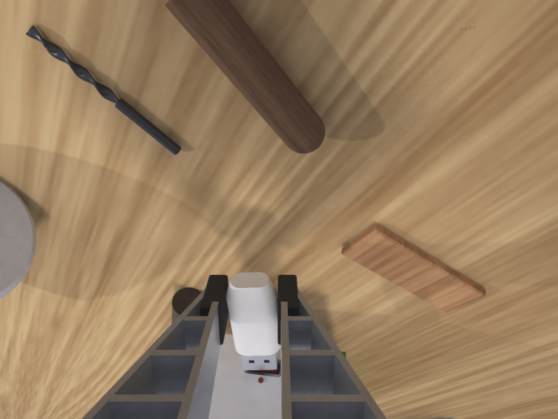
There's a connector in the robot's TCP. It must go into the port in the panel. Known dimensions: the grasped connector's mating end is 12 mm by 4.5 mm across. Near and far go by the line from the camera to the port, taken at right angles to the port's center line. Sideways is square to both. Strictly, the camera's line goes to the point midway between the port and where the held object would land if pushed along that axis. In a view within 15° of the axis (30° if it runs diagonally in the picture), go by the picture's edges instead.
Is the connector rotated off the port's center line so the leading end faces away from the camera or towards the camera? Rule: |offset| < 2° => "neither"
Towards
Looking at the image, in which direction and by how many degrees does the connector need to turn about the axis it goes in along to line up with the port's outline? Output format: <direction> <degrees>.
clockwise 12
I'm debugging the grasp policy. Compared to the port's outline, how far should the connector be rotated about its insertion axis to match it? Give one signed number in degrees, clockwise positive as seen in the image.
12°
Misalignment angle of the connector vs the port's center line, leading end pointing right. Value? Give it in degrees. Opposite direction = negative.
-8
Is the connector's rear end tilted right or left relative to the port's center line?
Right
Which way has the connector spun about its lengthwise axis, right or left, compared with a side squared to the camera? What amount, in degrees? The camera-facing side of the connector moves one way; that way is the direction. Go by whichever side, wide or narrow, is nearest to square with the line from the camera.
Left, 9°
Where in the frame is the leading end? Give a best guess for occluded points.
x=260, y=364
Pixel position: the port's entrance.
x=264, y=366
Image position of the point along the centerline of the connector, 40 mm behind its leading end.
x=251, y=291
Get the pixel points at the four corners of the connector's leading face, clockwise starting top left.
x=244, y=359, x=277, y=358, x=277, y=369, x=243, y=370
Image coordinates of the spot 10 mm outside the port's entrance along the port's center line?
x=258, y=353
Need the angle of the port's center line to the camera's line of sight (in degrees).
27°
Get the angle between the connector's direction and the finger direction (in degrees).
73°
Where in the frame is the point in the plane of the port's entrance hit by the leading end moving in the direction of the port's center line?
x=261, y=367
